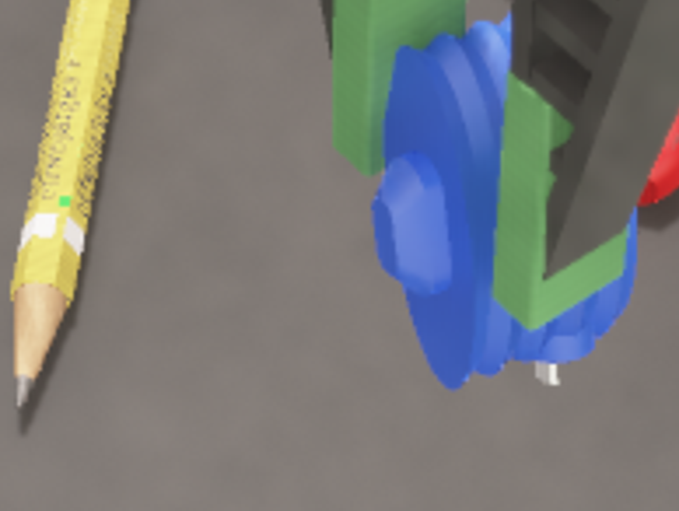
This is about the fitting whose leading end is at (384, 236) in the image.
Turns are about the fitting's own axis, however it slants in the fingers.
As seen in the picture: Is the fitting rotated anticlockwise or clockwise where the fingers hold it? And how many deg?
26° anticlockwise

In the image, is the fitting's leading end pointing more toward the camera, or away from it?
Toward
